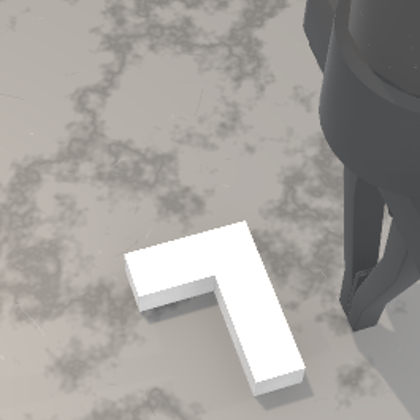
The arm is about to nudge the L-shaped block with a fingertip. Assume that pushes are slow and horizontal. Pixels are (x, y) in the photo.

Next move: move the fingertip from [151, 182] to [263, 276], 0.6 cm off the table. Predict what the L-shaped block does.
It slides, and turns clockwise by about 25° (seen from above).
